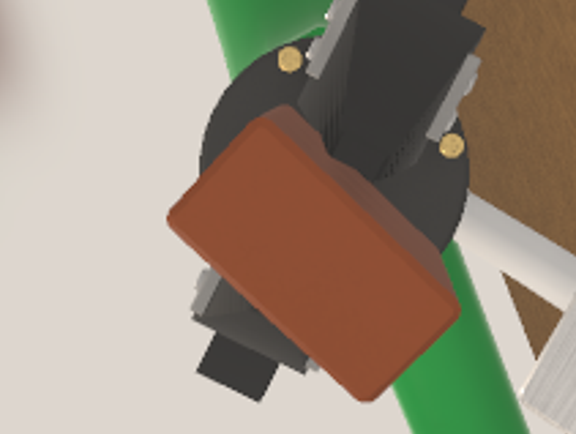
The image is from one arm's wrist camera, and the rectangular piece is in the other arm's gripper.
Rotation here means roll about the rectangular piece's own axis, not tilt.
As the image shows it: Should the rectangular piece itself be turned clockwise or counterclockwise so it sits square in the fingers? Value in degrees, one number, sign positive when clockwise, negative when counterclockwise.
-17
